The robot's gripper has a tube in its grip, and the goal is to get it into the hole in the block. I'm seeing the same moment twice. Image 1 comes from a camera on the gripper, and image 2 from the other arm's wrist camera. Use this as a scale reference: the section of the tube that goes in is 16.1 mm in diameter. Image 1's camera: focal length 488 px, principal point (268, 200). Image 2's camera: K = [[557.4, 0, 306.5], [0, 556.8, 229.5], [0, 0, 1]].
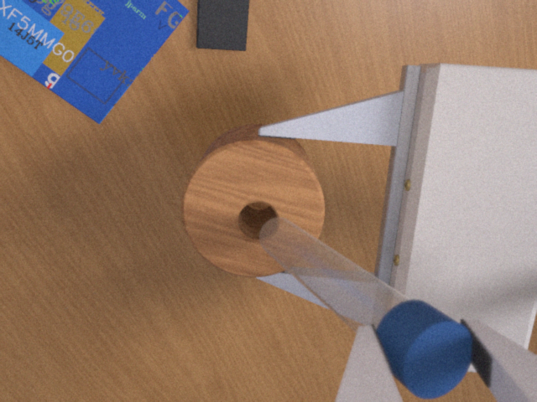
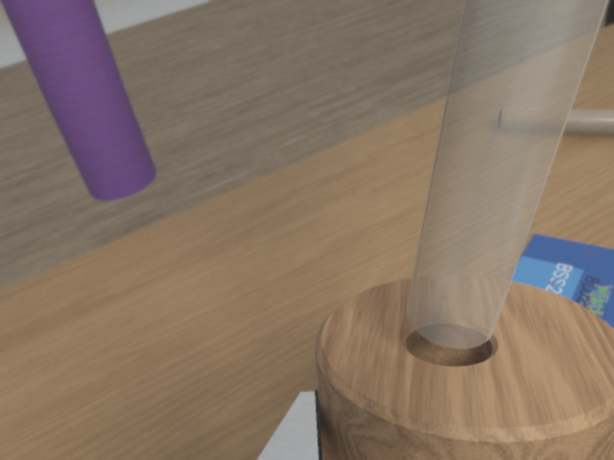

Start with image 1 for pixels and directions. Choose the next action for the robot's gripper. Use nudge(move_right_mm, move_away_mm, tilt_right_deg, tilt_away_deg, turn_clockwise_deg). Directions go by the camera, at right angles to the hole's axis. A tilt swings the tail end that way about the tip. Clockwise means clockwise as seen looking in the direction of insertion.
nudge(-8.1, -2.6, -20, 3, 0)
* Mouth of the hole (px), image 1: (257, 221)
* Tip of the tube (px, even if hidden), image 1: (276, 235)
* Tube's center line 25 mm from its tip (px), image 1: (301, 254)
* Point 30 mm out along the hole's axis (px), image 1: (255, 247)
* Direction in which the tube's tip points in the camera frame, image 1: [-0.35, -0.22, 0.91]
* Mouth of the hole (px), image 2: (448, 340)
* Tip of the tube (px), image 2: (449, 318)
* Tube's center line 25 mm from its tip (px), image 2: (478, 209)
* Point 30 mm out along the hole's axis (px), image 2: (451, 198)
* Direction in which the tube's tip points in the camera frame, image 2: [-0.02, 0.78, 0.63]
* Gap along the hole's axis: 9.6 mm
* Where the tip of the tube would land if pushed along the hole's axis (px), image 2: (448, 363)
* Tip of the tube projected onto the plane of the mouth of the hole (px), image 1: (276, 227)
